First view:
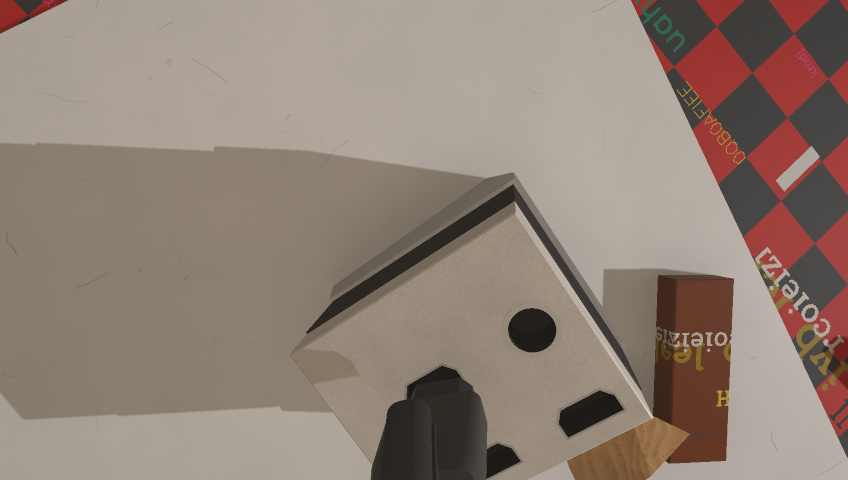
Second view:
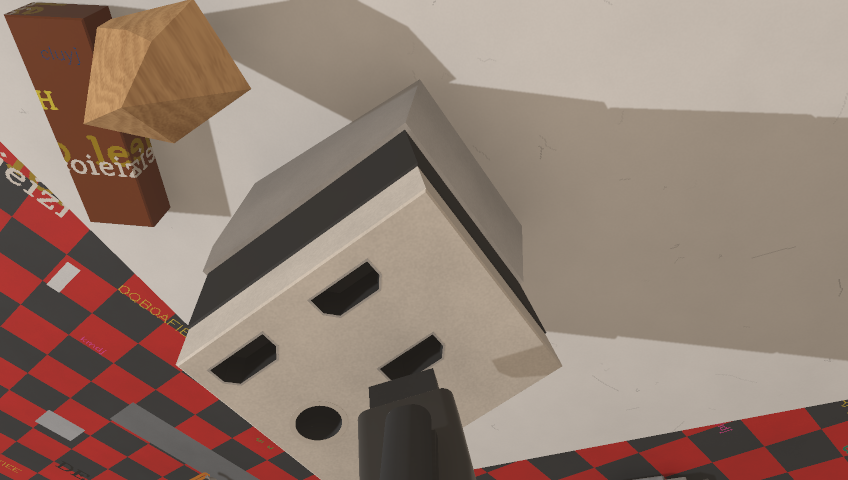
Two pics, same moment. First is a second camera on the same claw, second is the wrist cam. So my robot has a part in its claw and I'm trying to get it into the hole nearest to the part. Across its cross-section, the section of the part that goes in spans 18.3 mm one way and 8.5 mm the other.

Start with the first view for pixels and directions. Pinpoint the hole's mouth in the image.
(432, 387)
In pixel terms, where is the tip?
(442, 393)
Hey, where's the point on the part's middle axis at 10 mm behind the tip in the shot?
(438, 413)
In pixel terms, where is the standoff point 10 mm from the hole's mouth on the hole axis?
(428, 404)
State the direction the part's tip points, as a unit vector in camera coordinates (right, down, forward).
[0.12, -0.29, 0.95]
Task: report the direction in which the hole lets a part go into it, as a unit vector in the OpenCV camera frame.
[0.14, -0.23, 0.96]
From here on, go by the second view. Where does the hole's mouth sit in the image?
(414, 360)
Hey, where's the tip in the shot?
(404, 388)
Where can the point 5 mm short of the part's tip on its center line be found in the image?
(406, 400)
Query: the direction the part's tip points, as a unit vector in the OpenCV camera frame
[-0.12, -0.40, 0.91]
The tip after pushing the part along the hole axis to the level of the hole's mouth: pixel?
(401, 369)
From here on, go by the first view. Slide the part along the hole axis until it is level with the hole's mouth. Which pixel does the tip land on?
(445, 379)
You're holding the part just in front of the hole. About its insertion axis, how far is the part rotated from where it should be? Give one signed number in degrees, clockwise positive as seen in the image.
+20.4°
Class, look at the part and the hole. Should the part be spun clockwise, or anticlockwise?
anticlockwise
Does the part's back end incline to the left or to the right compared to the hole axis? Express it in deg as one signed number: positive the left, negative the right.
-1.4
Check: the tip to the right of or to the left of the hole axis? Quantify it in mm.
3.2 mm right
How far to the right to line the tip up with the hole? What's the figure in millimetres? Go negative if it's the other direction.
-3.2
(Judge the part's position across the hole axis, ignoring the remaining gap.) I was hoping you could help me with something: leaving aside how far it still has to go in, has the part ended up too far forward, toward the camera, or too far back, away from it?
forward
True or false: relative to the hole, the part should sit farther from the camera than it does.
True
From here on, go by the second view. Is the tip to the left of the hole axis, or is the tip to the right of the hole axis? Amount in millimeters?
4.1 mm left
